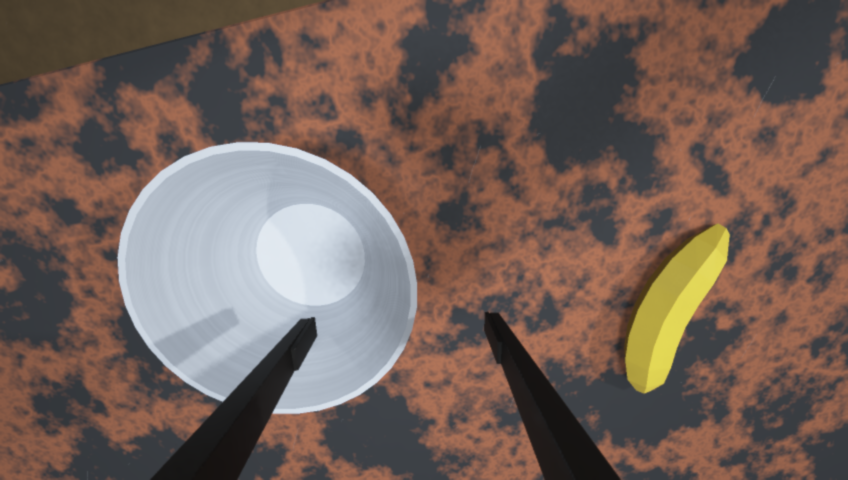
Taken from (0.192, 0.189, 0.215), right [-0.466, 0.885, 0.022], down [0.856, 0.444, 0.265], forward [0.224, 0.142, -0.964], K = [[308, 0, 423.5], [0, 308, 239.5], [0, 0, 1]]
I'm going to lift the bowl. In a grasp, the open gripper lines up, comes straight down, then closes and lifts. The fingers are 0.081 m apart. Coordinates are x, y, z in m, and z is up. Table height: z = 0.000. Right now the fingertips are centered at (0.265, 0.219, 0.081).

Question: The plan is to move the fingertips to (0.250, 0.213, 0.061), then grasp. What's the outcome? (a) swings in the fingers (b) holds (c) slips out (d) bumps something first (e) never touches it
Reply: a
